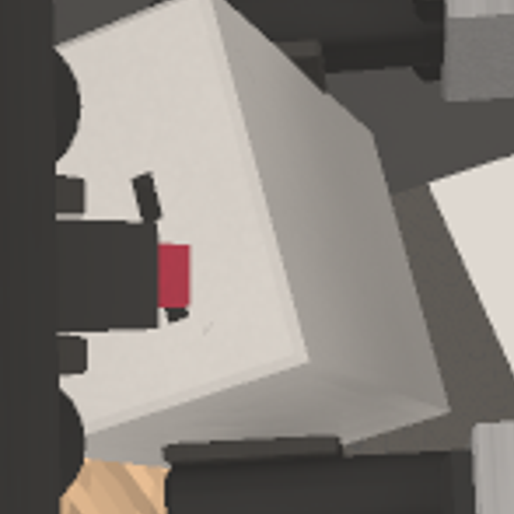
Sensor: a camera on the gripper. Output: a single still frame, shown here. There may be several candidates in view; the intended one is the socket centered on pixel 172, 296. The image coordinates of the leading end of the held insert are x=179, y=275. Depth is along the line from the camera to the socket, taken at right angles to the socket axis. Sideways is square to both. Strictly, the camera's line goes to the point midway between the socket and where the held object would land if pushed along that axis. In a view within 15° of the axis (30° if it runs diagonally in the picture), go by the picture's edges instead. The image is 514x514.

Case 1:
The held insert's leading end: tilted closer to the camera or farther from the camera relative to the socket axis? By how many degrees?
6 deg farther
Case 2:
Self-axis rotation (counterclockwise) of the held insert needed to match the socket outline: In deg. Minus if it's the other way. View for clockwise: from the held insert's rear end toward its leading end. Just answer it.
18
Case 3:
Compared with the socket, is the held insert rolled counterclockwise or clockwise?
clockwise
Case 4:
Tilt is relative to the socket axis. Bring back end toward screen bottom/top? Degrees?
Toward screen top, 7°
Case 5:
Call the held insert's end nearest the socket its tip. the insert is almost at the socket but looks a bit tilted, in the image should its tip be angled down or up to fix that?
its tip should be angled down.
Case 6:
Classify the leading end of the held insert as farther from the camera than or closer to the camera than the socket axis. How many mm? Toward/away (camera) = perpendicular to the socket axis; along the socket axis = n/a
12.1 mm closer
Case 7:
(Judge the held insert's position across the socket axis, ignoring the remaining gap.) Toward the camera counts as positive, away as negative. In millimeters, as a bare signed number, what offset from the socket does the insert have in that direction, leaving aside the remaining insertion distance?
12.1
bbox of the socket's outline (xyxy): [156, 269, 189, 324]
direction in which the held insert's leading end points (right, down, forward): [0.30, -0.11, 0.95]
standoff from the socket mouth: 28.8 mm
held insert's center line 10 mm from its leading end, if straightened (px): x=119, y=250
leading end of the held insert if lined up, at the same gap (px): x=18, y=237
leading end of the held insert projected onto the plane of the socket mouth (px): x=306, y=328
